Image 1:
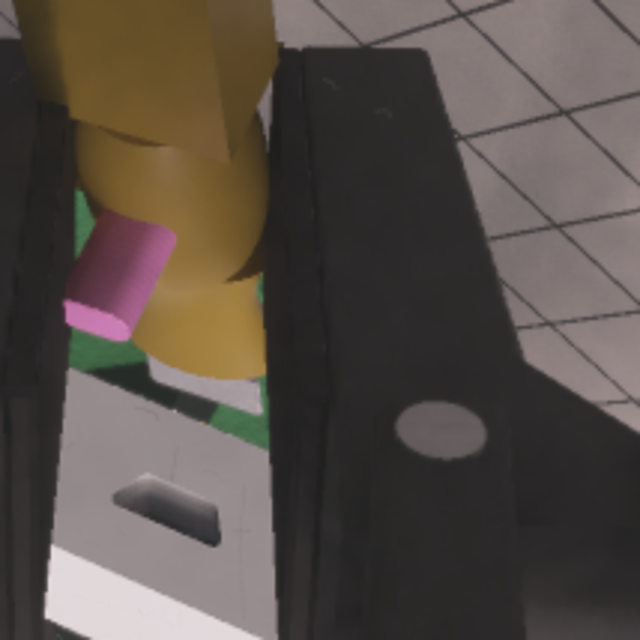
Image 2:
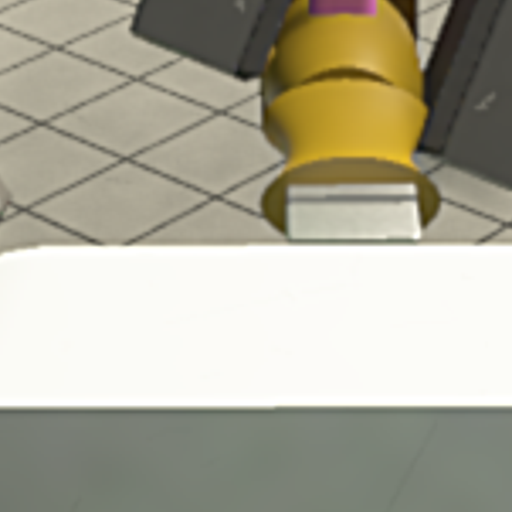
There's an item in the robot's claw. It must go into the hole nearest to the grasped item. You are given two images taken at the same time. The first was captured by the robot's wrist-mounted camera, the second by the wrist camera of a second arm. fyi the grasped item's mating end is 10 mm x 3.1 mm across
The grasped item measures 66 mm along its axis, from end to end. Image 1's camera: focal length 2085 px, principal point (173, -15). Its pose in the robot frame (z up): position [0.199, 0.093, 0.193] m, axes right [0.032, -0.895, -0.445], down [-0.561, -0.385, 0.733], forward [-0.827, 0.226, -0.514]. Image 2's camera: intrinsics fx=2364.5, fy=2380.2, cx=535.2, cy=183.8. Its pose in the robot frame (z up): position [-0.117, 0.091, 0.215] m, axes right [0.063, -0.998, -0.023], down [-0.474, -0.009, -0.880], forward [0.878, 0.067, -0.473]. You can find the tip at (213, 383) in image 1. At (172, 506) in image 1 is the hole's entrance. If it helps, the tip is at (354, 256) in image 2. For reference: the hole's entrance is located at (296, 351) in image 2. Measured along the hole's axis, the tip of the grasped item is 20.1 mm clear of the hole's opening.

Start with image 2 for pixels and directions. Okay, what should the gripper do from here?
Swing the item's tail end 5° right, pivoting on its tip. Twist it 2° clockwise, as seen from its tail end. Shift the item 3.1 mm left and 3.1 mm closer to the camera. Then slide it straight in.
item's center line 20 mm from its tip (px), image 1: (190, 255)
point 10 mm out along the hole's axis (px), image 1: (170, 459)
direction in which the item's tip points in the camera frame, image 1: [0.10, 0.63, 0.77]
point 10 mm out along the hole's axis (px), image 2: (308, 278)
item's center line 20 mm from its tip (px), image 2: (346, 140)
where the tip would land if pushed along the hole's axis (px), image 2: (336, 397)
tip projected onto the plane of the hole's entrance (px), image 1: (214, 483)
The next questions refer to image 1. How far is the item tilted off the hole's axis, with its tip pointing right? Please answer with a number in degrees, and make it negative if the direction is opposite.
5
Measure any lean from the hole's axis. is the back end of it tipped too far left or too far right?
left
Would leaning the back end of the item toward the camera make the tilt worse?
No
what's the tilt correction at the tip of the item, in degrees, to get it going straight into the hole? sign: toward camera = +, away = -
-2°
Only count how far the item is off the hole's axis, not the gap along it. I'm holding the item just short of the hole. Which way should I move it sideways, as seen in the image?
Left.
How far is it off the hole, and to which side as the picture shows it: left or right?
3.9 mm to the right
